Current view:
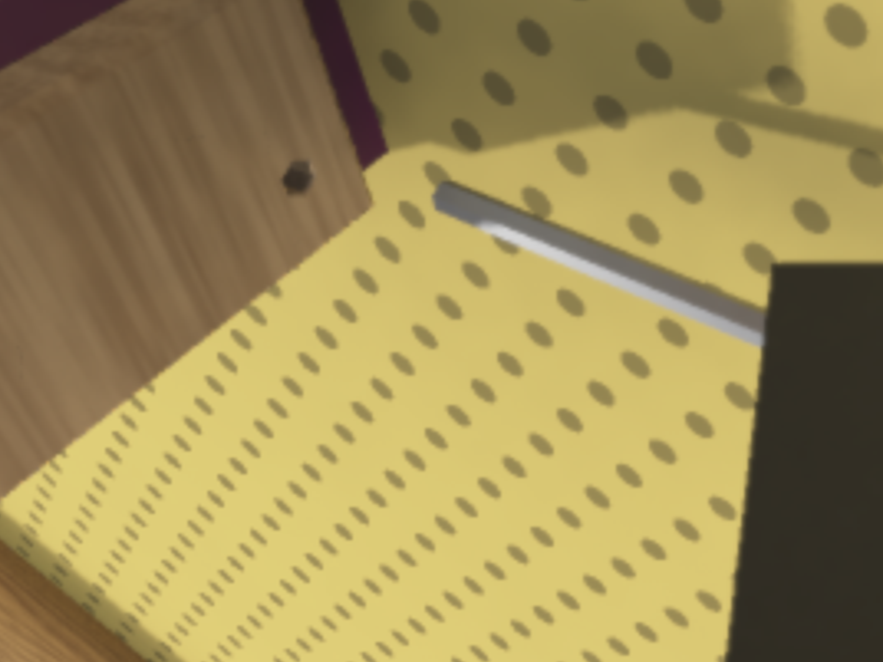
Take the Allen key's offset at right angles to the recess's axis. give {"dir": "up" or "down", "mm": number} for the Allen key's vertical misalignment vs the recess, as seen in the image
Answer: {"dir": "up", "mm": 3}

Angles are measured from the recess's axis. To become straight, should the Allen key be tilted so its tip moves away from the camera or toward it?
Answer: It should be tilted so its tip moves toward the camera.

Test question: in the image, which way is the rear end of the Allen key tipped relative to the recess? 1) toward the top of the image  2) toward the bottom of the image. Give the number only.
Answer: 2

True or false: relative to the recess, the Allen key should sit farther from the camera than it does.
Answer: True

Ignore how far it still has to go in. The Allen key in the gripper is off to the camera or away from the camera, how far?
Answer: To the camera, 2 mm.
